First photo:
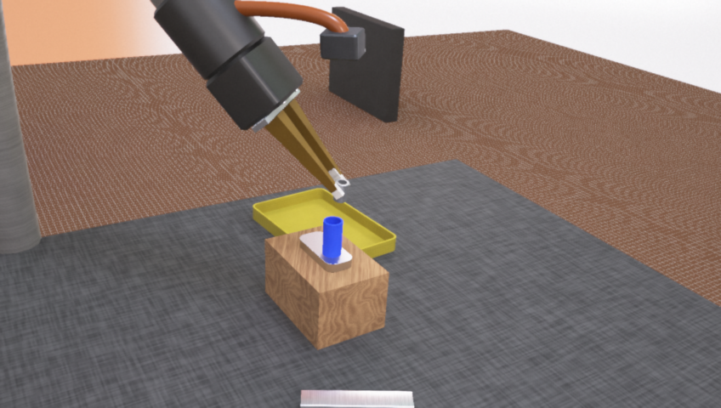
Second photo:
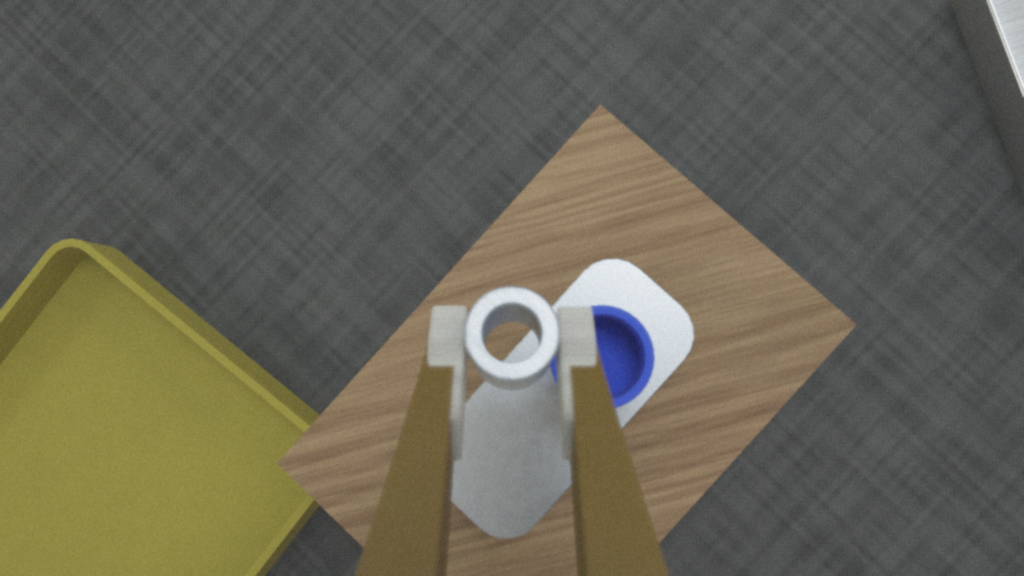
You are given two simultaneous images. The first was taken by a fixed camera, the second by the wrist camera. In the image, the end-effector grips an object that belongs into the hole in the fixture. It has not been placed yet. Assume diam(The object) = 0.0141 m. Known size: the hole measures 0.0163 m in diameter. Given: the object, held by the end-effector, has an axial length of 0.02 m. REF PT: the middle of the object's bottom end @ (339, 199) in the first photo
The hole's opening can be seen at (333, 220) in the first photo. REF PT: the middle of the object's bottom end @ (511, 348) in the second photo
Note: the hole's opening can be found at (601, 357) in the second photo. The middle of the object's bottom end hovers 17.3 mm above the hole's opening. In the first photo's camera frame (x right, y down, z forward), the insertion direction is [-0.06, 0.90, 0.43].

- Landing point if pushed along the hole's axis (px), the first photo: (339, 214)
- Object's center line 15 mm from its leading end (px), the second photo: (511, 337)
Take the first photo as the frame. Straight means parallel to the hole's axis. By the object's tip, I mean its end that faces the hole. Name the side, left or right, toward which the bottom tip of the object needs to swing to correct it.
right
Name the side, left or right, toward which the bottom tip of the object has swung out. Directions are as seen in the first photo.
left
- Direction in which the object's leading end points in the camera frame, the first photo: [-0.15, 0.84, 0.52]
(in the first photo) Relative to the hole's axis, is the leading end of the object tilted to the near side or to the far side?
Far side
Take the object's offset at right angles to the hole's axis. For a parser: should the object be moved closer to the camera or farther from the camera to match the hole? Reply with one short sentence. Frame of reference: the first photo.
It should be moved closer to the camera.
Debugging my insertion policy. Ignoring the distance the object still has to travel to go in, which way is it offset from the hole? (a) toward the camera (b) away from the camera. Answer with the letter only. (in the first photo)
b
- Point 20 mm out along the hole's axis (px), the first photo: (334, 202)
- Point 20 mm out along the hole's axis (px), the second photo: (604, 358)
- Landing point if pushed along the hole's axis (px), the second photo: (519, 348)
